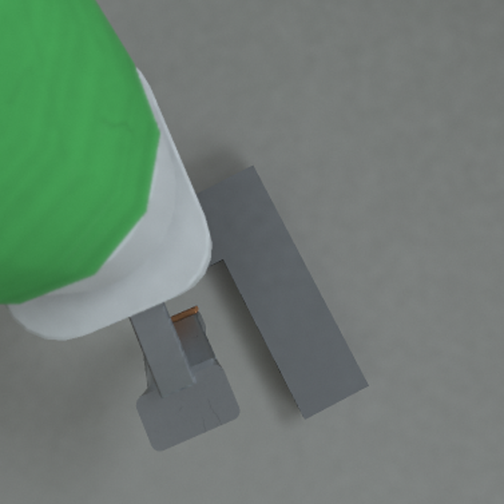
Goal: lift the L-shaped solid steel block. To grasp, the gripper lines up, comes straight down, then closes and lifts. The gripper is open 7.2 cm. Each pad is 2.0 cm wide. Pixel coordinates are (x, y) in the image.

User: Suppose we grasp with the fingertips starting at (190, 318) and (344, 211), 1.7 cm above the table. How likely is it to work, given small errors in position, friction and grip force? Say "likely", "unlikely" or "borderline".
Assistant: unlikely
